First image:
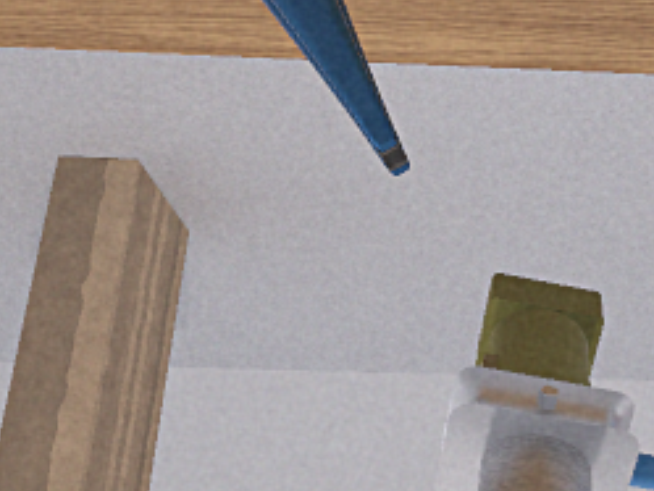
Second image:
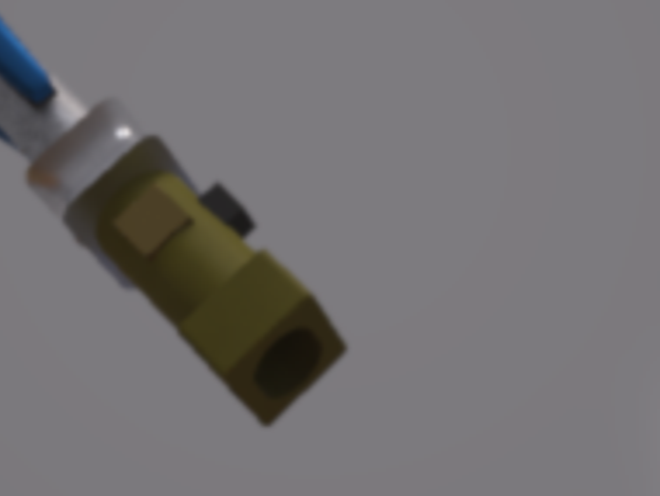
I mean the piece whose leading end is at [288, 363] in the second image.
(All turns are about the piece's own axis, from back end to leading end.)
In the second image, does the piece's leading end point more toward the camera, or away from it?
Toward
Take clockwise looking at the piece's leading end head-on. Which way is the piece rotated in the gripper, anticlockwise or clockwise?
Anticlockwise
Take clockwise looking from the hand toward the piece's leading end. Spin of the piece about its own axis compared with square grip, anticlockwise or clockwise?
Clockwise
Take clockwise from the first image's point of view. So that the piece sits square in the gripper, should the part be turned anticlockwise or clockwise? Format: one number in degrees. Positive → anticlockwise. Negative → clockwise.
11
